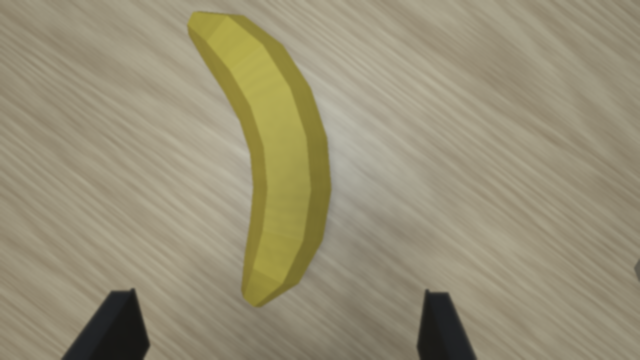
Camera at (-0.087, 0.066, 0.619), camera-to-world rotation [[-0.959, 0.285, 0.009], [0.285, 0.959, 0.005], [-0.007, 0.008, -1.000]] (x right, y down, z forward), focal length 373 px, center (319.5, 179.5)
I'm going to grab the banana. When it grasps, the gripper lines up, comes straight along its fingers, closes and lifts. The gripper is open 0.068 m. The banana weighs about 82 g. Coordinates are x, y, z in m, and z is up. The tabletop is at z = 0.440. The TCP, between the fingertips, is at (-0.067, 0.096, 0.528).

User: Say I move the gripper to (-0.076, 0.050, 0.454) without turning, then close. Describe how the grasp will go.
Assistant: It's held firmly, and lifts cleanly.
